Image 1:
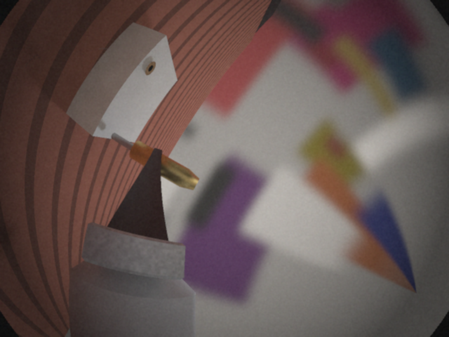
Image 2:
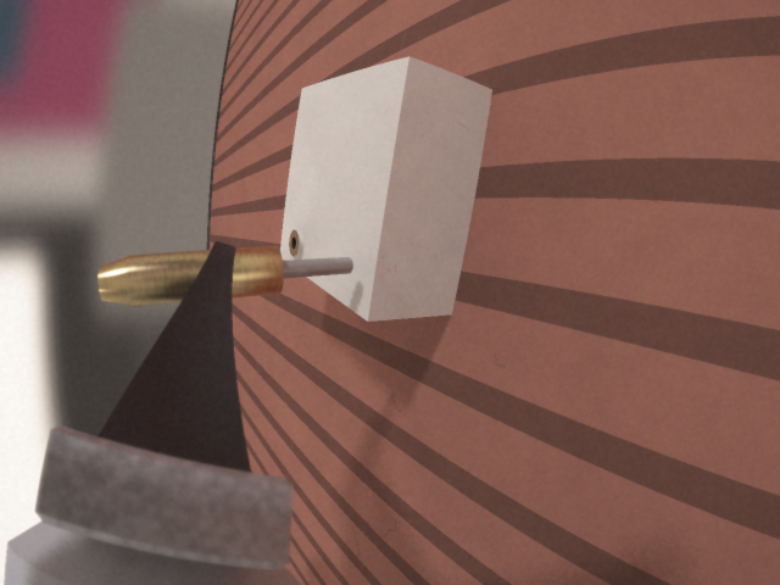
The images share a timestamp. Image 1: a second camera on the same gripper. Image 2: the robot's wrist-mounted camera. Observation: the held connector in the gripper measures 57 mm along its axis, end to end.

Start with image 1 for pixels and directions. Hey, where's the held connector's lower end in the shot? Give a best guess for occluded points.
(112,135)

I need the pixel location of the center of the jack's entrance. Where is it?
(150,68)

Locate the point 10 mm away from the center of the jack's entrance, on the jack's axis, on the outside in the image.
(163,75)

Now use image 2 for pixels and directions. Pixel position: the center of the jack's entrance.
(293,243)

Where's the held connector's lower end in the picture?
(351,265)

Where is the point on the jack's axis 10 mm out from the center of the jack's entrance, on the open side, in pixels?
(265,242)

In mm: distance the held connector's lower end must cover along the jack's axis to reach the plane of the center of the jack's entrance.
2.2 mm

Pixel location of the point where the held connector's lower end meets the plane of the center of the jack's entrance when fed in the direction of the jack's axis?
(359,265)

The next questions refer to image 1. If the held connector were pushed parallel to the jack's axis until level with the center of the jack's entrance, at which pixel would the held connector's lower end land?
(110,133)

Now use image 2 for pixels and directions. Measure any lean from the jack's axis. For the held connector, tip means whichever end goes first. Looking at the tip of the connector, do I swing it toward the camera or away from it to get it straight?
Away

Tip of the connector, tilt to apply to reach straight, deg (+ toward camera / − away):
-5.1°

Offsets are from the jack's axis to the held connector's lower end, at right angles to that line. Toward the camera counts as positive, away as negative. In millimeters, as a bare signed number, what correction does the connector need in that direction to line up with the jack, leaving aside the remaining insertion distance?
-43.4

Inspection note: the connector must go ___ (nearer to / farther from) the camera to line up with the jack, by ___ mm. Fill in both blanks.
Farther from, 43.4 mm

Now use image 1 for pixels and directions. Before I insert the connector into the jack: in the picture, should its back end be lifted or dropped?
Dropped

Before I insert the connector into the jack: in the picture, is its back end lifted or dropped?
Lifted

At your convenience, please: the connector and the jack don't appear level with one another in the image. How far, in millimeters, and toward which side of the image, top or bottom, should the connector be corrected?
Toward the top, 43.8 mm

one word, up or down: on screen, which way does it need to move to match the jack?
up
